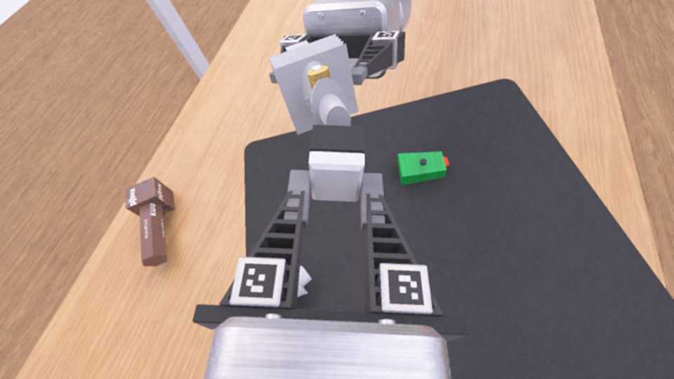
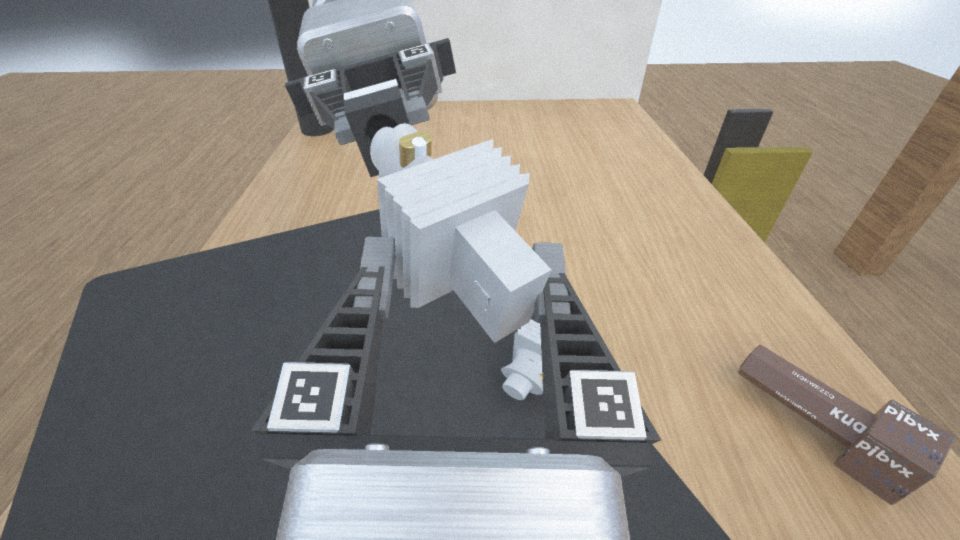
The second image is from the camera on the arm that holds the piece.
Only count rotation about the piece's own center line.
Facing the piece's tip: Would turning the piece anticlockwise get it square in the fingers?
no
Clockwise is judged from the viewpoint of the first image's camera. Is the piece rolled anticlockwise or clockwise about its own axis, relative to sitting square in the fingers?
anticlockwise
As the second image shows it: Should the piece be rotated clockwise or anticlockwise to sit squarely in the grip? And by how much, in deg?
5 degrees anticlockwise
